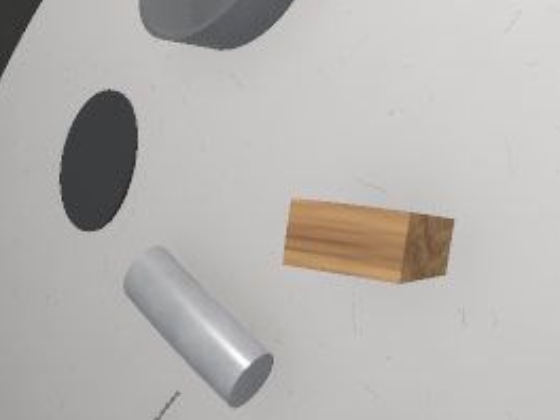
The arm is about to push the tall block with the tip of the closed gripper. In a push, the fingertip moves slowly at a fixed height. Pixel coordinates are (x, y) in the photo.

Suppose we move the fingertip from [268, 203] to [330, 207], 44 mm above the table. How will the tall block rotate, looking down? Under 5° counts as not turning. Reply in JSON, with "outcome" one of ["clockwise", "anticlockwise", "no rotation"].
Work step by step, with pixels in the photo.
In the photo, it goes mostly right.
The center of mass is at [373, 239]. Projected to the push's height, it's at [362, 239].
The push's line passes above the center of mass.
Pushing right, above the center of mass, turns it clockwise.
Answer: {"outcome": "clockwise"}
